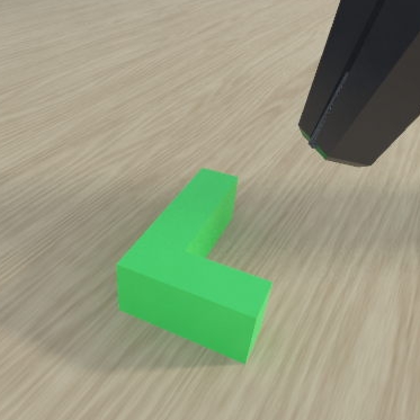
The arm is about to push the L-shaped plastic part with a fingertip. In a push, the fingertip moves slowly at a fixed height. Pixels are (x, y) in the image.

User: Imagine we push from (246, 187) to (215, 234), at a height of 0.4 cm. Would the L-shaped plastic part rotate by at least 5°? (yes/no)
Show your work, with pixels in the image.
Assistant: In the image, it goes mostly down.
The center of mass is at (191, 255). Projected to the push's height, it's at (190, 268).
The push's line passes through the center of mass.
Pushing down, through the center of mass, slides it with almost no turn.
Answer: no
